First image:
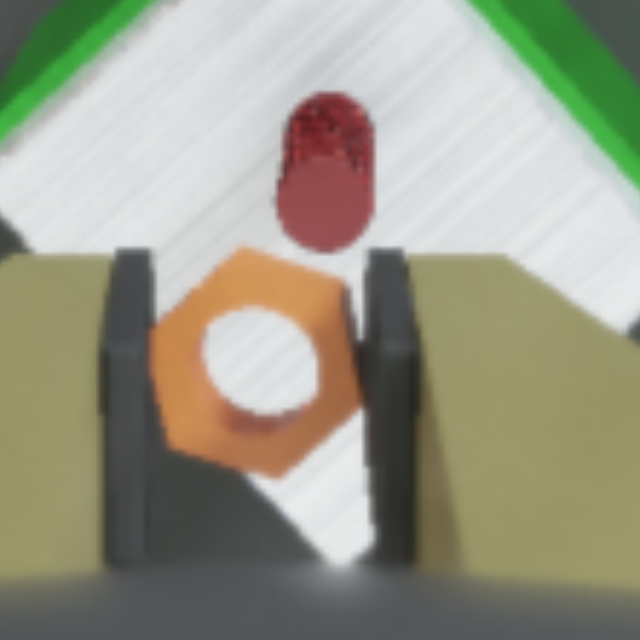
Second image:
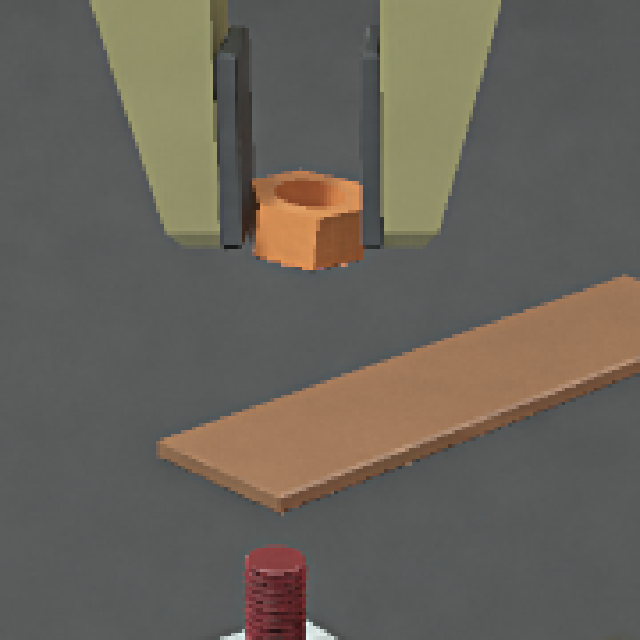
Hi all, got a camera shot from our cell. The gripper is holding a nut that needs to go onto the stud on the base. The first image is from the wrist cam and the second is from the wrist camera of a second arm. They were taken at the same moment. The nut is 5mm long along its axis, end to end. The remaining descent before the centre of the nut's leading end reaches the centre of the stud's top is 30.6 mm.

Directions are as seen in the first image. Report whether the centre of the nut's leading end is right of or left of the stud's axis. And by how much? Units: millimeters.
2.4 mm left
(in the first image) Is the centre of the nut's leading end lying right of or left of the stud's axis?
Left
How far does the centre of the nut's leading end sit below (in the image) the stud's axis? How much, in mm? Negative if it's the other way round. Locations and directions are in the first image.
+0.5
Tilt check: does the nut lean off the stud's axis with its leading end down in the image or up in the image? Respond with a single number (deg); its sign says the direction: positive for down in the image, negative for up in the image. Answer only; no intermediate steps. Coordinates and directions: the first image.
+3
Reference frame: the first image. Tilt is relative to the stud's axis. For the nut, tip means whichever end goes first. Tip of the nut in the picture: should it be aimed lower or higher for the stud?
higher
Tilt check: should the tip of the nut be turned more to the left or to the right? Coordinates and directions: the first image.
left
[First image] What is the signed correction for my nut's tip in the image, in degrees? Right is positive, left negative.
-5°
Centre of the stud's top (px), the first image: [324, 206]
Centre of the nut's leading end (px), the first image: [267, 351]
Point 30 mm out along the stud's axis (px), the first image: [315, 339]
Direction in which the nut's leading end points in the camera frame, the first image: [0.13, -0.22, 0.97]
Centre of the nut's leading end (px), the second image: [304, 247]
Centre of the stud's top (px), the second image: [275, 558]
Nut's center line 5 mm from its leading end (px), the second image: [309, 194]
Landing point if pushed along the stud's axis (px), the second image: [301, 557]
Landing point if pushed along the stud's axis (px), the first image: [284, 214]
